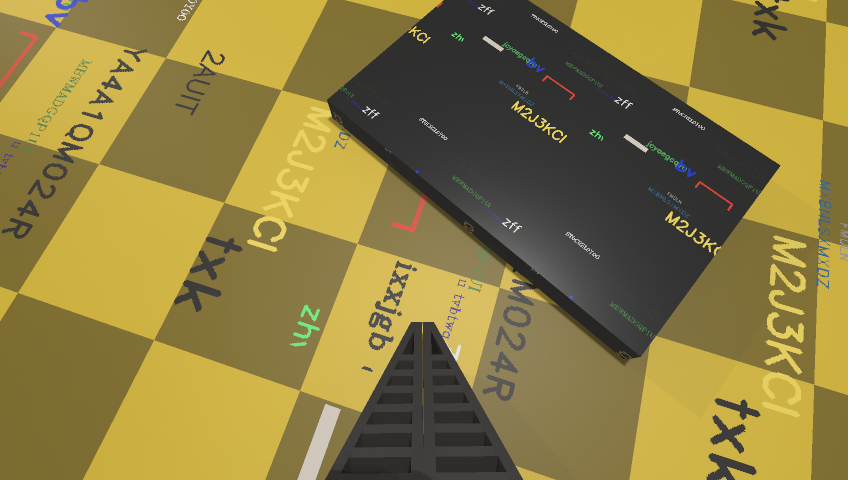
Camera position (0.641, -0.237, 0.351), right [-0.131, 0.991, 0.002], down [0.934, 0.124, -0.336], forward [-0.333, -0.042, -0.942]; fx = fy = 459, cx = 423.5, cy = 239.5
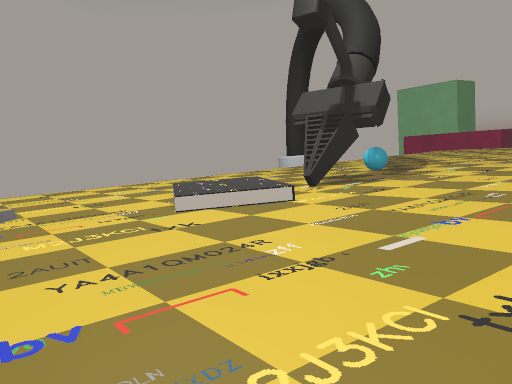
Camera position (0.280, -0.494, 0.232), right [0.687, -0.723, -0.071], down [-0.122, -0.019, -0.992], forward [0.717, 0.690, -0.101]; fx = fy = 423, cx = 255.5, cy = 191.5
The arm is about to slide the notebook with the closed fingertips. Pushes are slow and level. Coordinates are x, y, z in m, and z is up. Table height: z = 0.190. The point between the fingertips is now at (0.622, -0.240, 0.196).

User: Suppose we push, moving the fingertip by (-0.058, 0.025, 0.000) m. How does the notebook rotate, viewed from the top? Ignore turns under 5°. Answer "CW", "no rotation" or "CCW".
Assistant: no rotation
